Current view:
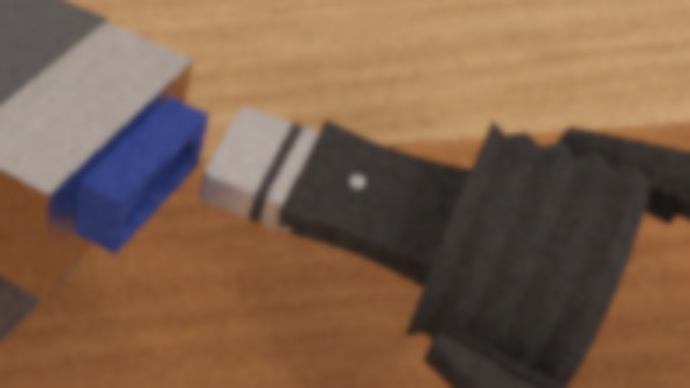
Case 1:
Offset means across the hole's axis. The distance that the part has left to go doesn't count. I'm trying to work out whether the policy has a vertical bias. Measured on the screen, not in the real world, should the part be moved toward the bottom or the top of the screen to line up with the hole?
Bottom
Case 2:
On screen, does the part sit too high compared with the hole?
Yes
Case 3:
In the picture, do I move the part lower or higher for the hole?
Move it lower in the picture.
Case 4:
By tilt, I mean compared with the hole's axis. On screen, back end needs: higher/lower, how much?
Lower, 5°
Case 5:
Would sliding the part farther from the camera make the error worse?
Yes
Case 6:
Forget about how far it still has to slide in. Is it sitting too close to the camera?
No
